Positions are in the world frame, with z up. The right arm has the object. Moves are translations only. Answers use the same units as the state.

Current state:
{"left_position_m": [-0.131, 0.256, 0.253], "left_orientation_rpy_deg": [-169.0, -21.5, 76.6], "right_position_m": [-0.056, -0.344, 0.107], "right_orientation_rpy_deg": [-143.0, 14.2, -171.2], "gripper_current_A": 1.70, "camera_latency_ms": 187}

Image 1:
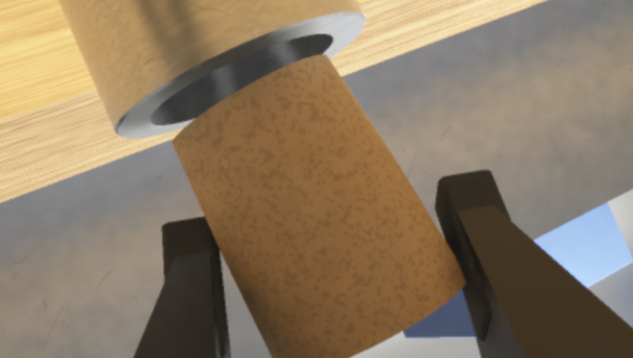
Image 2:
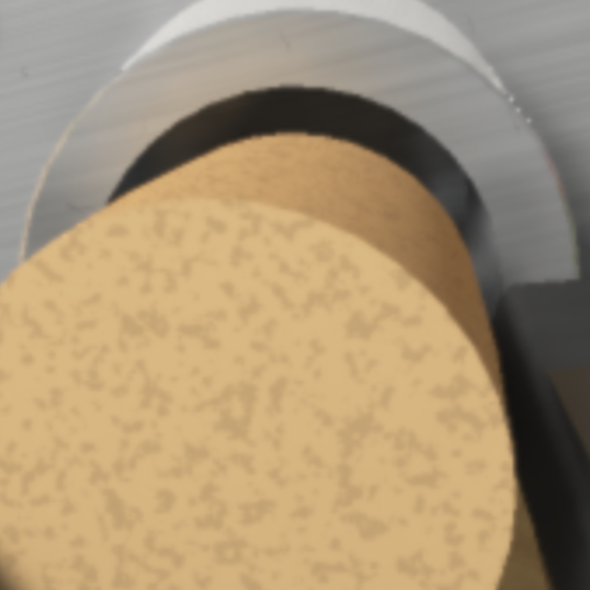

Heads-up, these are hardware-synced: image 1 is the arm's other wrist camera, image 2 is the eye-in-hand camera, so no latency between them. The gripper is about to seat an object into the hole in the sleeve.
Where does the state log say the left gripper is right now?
[-0.131, 0.256, 0.253]
